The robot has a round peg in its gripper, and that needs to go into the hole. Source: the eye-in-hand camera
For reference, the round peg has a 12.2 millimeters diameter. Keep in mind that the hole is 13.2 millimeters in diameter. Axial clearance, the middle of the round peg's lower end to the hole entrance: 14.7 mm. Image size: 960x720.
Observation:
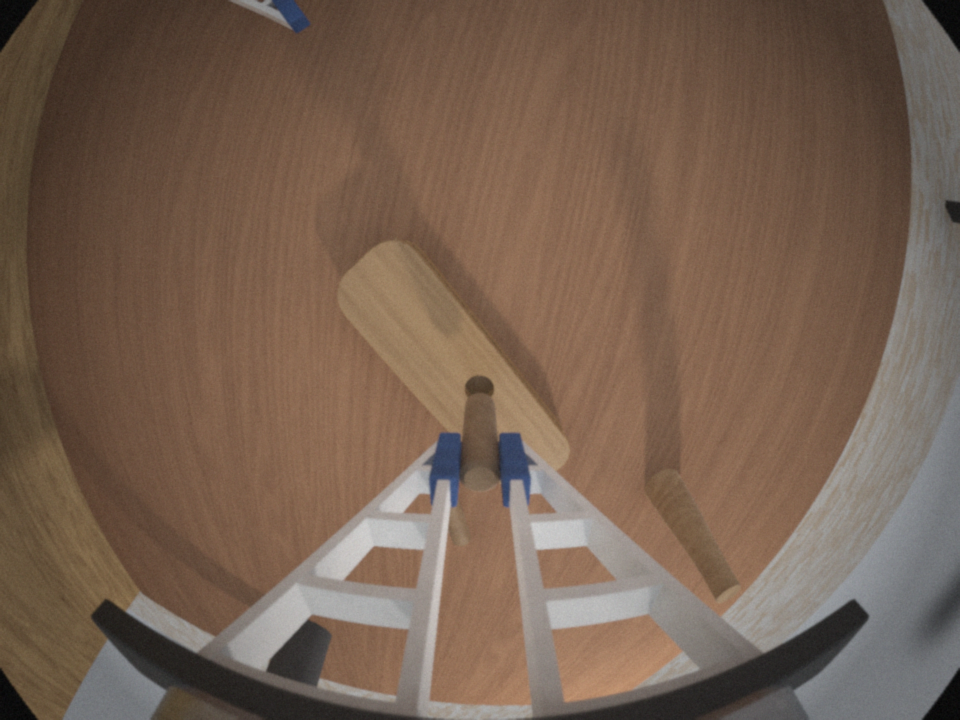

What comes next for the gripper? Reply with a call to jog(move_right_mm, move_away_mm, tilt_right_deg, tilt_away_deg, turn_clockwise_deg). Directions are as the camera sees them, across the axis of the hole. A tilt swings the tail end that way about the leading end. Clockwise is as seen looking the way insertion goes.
jog(-0.3, -0.4, 0, 0, 0)
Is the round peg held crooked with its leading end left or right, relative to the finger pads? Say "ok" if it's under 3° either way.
ok
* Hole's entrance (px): (479, 389)
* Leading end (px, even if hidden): (479, 405)
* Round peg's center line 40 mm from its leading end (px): (479, 463)
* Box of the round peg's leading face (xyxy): [468, 394, 491, 414]
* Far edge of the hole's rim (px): (479, 402)
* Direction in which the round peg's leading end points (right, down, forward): [0.00, -0.34, 0.94]
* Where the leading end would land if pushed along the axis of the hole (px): (479, 390)
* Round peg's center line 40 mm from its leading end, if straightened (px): (480, 463)
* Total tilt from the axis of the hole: 0°
